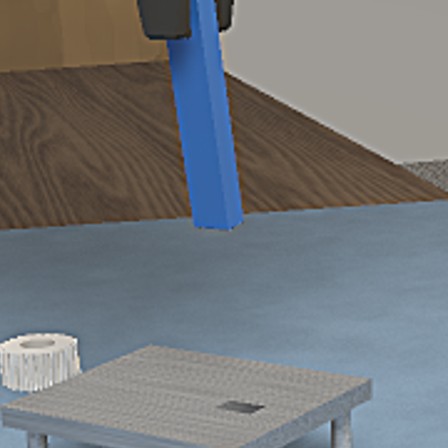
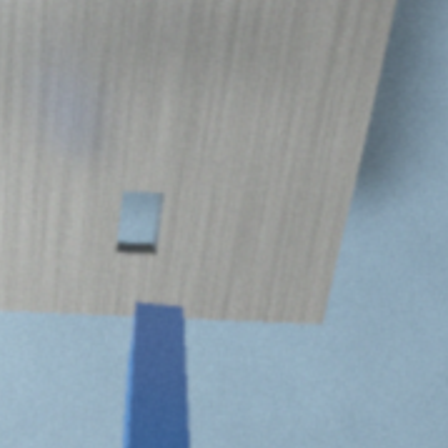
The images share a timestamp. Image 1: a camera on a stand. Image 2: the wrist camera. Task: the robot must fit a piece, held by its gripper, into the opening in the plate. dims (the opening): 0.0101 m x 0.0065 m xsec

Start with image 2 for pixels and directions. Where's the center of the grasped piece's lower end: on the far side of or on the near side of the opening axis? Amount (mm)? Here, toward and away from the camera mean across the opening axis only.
2.0 mm to the near side
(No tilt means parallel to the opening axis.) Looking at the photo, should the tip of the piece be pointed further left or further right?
It should be pointed further left.
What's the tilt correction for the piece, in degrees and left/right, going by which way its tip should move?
7° left
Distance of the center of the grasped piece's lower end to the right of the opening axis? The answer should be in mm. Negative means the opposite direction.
-2.8
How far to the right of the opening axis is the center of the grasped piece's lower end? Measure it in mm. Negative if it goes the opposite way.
-2.8
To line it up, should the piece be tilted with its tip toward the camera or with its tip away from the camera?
Tilt it 3° with its tip toward the camera.
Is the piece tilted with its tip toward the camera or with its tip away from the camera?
It's tilted 3° with its tip away from the camera.
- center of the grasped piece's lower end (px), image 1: [218, 225]
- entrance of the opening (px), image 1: [240, 407]
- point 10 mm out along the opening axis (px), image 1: [237, 365]
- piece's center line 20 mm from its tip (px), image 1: [206, 133]
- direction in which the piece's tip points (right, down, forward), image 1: [0.12, 0.85, 0.51]
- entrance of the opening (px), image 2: [140, 223]
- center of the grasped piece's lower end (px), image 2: [155, 338]
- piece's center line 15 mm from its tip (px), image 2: [154, 397]
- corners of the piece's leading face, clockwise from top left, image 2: [135, 300], [184, 305], [173, 374], [127, 370]
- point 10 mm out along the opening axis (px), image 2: [148, 246]
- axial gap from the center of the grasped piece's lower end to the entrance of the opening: 42.5 mm
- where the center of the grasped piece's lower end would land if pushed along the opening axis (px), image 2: [119, 217]
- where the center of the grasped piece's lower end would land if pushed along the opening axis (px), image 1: [229, 410]
